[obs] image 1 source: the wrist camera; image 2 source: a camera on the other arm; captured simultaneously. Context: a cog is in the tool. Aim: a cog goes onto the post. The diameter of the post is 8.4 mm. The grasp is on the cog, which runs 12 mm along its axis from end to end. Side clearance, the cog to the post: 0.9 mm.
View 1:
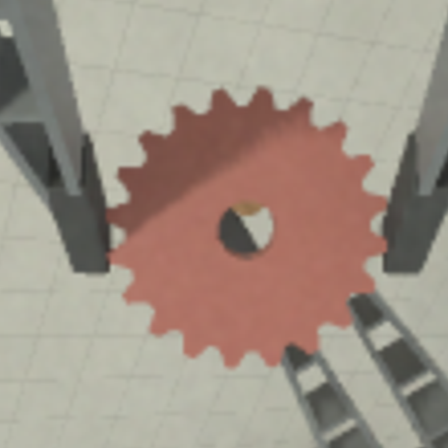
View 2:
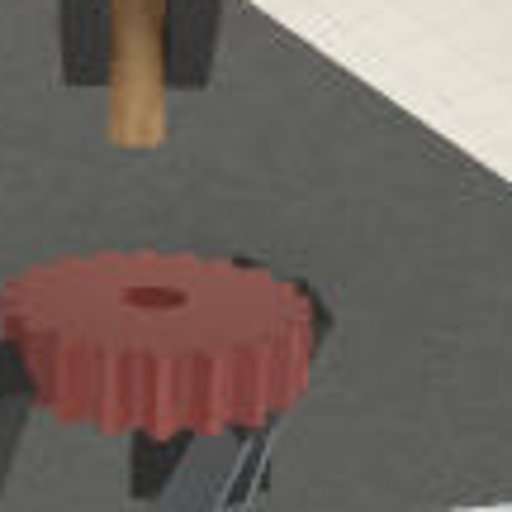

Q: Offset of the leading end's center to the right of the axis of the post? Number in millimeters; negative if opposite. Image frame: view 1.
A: -1
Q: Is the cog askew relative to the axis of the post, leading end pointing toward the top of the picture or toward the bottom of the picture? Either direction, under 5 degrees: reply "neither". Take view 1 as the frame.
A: neither
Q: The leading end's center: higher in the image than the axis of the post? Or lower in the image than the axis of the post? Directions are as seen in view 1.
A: lower
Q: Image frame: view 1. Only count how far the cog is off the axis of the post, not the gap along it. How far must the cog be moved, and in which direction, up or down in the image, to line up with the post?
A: 5 mm up
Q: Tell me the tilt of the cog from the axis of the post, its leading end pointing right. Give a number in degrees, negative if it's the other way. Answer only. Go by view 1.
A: -1
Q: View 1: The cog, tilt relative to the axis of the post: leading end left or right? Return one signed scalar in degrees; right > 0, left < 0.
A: -1
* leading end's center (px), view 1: [245, 226]
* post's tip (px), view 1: [247, 195]
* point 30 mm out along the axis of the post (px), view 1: [250, 201]
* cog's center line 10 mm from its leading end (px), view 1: [246, 229]
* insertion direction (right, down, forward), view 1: [0.03, -0.16, 0.99]
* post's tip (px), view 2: [135, 140]
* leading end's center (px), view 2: [154, 297]
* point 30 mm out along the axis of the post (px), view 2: [132, 322]
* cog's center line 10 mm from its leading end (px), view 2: [151, 356]
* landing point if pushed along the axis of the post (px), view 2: [157, 145]
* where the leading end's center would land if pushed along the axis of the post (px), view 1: [243, 219]
